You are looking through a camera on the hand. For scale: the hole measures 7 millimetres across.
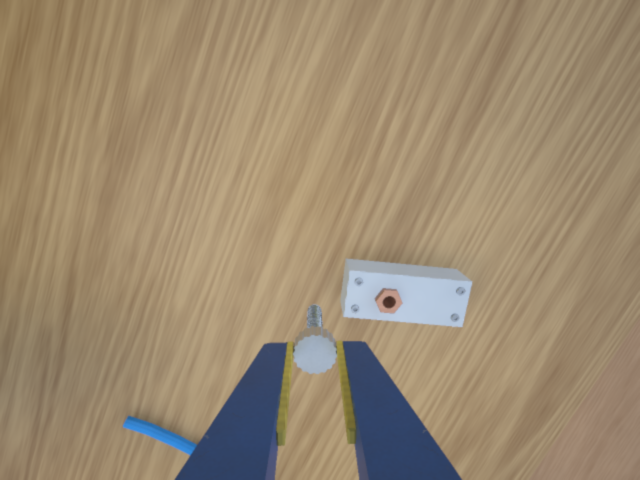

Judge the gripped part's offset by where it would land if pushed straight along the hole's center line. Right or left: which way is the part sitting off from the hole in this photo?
left
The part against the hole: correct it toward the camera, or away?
away
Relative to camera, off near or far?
Near
